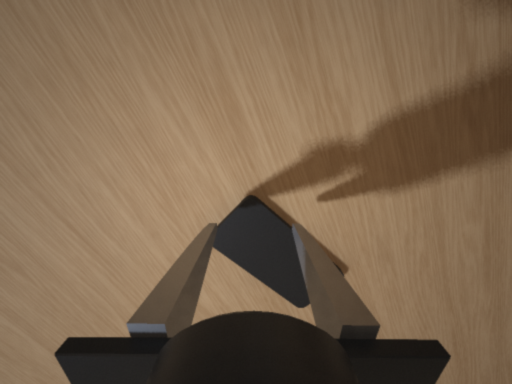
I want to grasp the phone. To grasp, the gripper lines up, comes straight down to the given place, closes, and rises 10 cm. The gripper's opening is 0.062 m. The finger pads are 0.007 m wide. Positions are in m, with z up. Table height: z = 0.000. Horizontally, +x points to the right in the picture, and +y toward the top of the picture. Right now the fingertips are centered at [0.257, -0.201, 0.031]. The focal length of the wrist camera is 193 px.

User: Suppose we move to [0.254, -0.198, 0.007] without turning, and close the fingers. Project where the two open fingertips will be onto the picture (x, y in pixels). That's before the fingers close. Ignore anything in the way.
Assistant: [218, 209] and [285, 210]

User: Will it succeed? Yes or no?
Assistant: No

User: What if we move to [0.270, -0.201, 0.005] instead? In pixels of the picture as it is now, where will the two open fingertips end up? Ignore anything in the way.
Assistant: [236, 211] and [302, 212]

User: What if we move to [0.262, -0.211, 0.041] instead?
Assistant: [221, 242] and [300, 243]

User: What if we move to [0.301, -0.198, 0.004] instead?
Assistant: [269, 208] and [335, 208]

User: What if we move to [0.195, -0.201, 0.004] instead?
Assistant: [158, 211] and [223, 211]
